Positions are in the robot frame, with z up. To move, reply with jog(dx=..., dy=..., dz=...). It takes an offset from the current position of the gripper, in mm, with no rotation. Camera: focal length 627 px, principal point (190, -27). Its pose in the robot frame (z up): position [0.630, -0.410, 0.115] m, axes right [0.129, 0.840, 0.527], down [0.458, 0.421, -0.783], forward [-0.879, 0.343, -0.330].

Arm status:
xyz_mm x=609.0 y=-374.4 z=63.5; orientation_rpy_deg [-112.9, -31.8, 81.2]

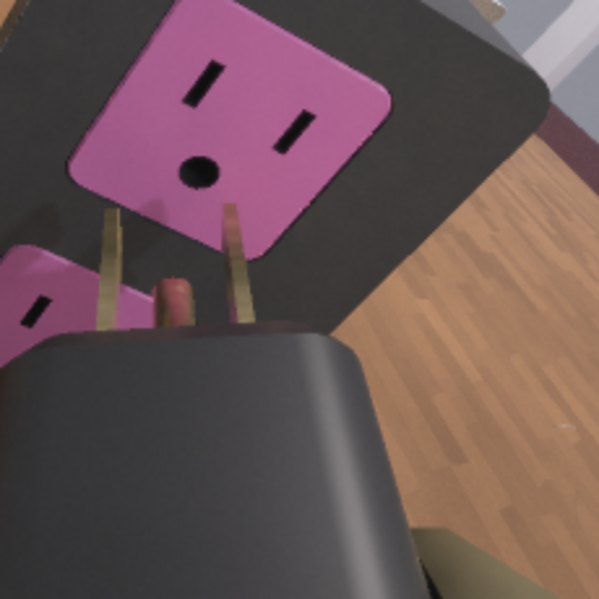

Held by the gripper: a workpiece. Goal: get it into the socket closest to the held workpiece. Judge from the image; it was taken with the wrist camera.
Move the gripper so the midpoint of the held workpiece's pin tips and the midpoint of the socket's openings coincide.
jog(dx=-7.4, dy=1.1, dz=12.1)

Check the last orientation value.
[-112.9, -31.8, 81.2]
